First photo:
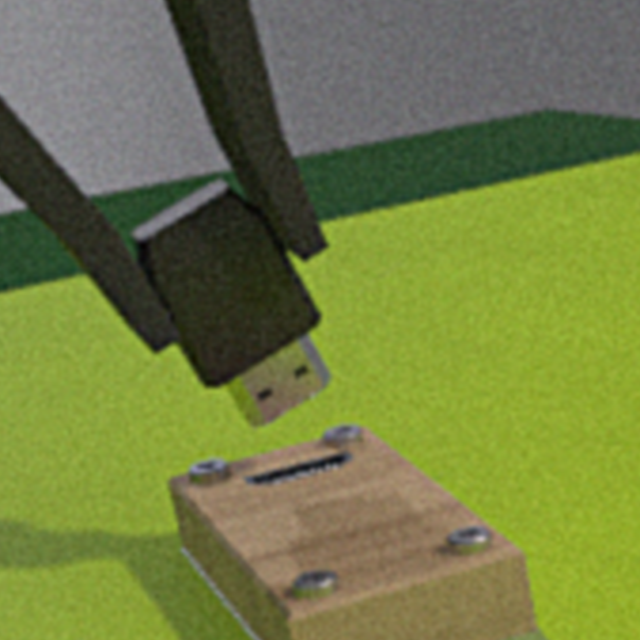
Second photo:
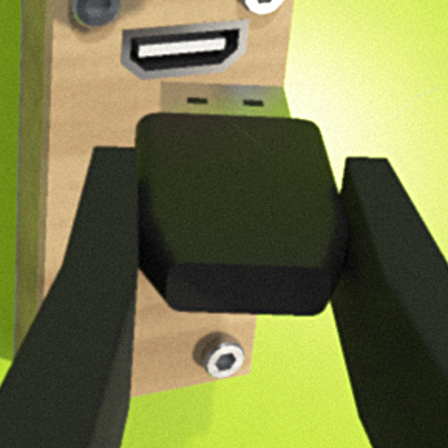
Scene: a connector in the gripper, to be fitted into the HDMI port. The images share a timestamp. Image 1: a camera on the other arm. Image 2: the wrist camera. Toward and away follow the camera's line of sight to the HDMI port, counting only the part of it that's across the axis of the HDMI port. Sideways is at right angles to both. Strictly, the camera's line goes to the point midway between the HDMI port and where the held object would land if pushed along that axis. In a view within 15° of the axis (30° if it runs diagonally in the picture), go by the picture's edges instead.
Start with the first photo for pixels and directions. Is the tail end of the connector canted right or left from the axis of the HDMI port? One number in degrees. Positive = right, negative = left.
-17.2

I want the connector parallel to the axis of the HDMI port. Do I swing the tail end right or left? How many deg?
right, 17.2°

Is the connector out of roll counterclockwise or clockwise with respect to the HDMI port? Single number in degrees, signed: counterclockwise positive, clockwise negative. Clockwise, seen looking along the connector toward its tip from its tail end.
1.0

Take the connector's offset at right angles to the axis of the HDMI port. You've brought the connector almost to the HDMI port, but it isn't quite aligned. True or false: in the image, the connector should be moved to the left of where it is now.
True

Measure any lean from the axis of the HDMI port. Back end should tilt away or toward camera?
away

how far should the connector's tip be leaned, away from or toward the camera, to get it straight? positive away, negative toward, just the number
-7.2°

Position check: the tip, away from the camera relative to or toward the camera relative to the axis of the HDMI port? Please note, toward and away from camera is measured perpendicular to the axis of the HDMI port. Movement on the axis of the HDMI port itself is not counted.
toward

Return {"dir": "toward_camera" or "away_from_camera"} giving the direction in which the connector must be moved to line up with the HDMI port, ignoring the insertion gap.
{"dir": "away_from_camera"}
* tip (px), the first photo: (292, 403)
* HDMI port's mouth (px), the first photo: (301, 470)
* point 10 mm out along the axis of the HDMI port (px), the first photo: (287, 405)
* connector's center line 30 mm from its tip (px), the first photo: (188, 224)
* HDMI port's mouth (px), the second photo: (184, 50)
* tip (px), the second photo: (220, 100)
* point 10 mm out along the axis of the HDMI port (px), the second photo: (216, 86)
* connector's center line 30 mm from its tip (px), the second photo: (245, 271)
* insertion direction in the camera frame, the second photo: [-0.32, -0.35, 0.88]
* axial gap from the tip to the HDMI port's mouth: 11 mm
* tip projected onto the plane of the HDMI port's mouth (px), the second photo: (187, 60)
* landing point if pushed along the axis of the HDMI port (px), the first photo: (306, 471)

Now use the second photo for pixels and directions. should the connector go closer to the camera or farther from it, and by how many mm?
closer to the camera, 1 mm

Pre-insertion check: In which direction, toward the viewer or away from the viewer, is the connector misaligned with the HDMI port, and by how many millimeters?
Away from the viewer, 1 mm
